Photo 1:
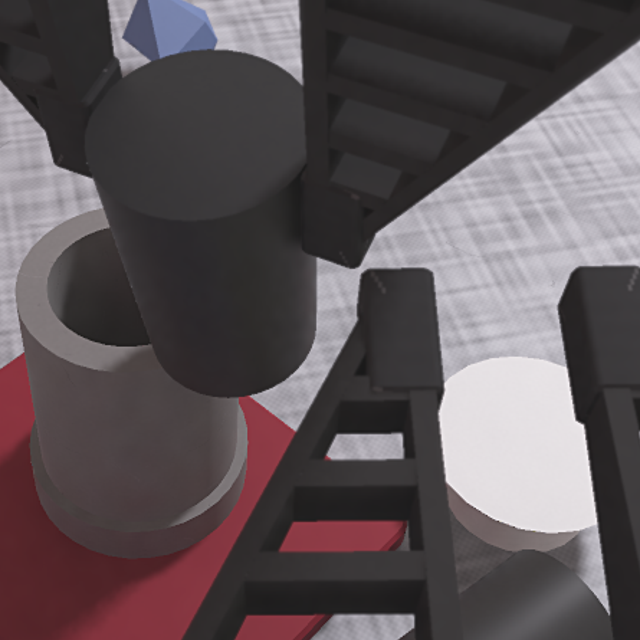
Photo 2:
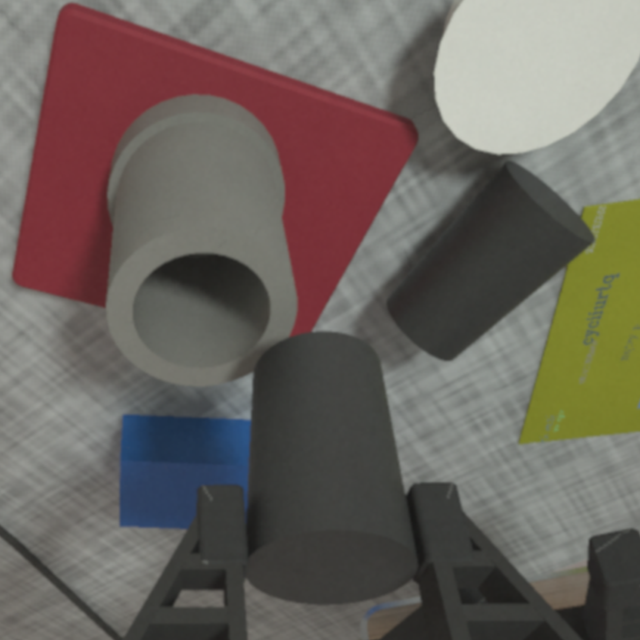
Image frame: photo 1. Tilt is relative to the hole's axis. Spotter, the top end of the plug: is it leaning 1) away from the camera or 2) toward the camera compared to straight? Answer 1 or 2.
2

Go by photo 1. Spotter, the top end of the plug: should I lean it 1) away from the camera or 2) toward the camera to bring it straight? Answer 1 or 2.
1

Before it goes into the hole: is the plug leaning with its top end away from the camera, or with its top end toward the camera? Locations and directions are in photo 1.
toward

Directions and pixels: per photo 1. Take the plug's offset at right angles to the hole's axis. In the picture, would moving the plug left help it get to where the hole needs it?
Yes

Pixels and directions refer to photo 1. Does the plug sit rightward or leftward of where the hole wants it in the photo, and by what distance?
Rightward, 16 mm

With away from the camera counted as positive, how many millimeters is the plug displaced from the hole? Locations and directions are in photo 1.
-17 mm

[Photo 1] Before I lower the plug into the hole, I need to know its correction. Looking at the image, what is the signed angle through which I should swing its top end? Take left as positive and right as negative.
-7°

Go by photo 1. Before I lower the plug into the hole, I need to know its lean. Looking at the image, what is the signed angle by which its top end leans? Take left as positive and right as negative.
7°

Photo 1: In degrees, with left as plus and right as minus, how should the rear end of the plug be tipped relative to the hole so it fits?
-7°
